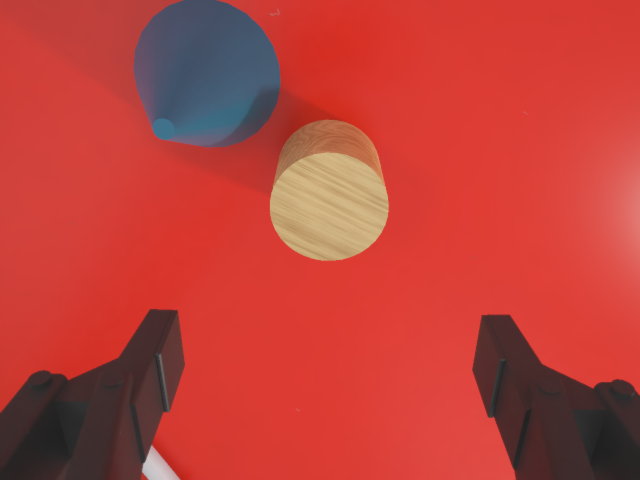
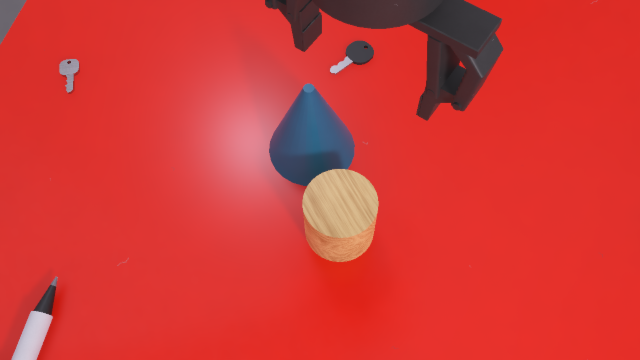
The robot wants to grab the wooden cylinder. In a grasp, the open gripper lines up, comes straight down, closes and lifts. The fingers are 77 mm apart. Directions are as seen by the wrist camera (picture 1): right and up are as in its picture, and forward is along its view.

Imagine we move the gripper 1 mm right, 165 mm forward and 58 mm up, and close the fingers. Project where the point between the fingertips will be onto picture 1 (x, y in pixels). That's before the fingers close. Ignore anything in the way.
(325, 181)

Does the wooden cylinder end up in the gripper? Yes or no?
Yes

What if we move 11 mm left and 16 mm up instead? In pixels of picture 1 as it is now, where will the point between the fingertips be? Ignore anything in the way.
(285, 278)

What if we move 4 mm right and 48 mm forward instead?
(337, 315)

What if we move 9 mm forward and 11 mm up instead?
(328, 295)

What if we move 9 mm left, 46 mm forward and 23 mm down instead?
(300, 384)
